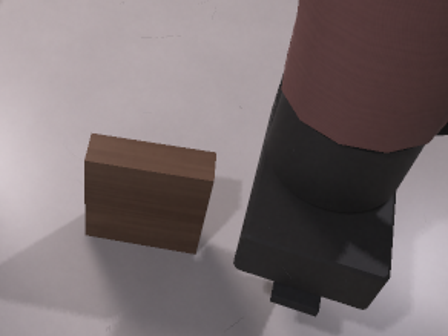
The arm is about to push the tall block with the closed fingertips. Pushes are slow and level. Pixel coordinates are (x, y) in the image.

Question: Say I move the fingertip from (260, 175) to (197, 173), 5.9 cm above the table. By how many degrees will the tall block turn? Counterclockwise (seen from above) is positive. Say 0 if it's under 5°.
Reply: 0
